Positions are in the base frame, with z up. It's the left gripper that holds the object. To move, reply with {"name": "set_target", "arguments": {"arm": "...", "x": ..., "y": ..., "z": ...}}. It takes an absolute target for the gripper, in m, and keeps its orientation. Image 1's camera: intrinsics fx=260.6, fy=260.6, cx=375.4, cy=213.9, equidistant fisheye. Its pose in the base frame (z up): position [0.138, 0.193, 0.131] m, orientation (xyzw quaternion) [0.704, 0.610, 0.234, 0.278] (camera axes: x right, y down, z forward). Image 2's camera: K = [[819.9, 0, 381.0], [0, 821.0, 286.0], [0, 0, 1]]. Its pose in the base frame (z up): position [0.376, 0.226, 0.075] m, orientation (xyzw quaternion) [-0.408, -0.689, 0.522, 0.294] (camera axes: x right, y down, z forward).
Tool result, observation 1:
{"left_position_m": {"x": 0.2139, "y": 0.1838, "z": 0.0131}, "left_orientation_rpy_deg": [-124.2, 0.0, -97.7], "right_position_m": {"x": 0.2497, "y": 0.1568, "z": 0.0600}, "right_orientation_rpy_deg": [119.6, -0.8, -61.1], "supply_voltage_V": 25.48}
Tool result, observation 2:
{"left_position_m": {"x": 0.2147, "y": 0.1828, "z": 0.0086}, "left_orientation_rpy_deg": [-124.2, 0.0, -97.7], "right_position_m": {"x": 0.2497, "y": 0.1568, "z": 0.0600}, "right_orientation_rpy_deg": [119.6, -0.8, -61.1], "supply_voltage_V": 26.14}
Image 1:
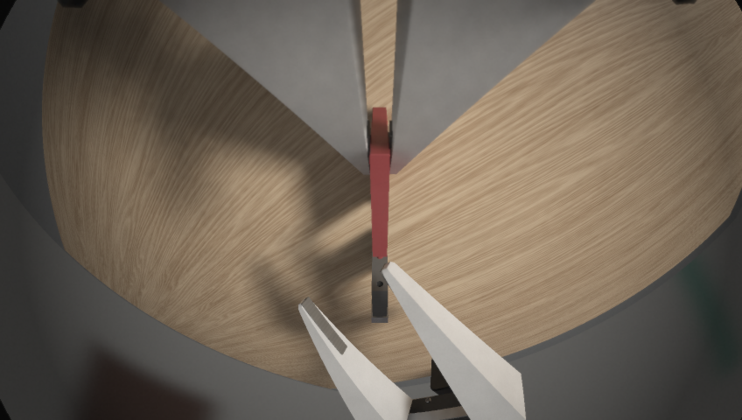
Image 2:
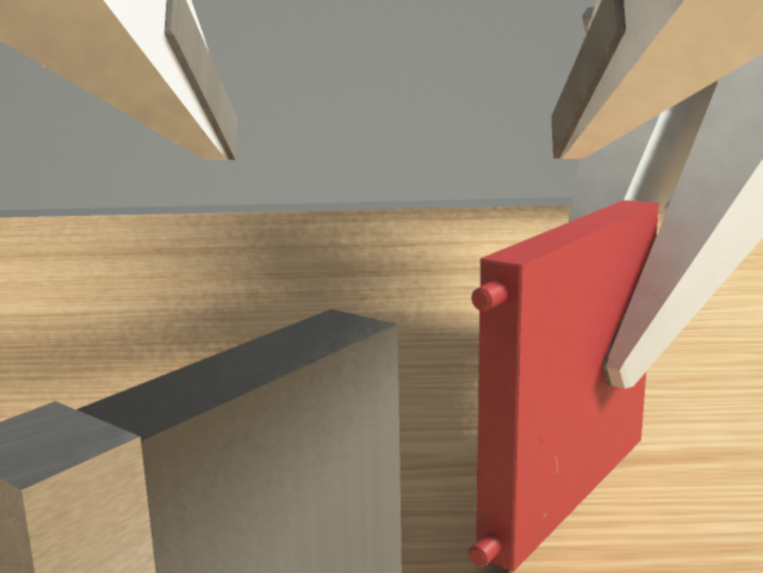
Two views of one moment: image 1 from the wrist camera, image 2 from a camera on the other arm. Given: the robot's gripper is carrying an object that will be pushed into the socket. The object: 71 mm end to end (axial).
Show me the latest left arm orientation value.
[-124.2, 0.0, -97.7]

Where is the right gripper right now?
{"x": 0.2497, "y": 0.1568, "z": 0.0600}

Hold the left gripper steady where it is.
{"name": "set_target", "arguments": {"arm": "left", "x": 0.2147, "y": 0.1828, "z": 0.0086}}

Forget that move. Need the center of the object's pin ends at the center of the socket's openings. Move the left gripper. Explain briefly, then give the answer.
Now at {"x": 0.2147, "y": 0.1828, "z": 0.0086}
Move by {"x": 0.0297, "y": -0.0040, "z": 0.0000}
x: 0.2147 + 0.0297 = 0.2444
y: 0.1828 - 0.0040 = 0.1788
z: 0.0086 + 0.0000 = 0.0086
Answer: {"name": "set_target", "arguments": {"arm": "left", "x": 0.2444, "y": 0.1788, "z": 0.0086}}
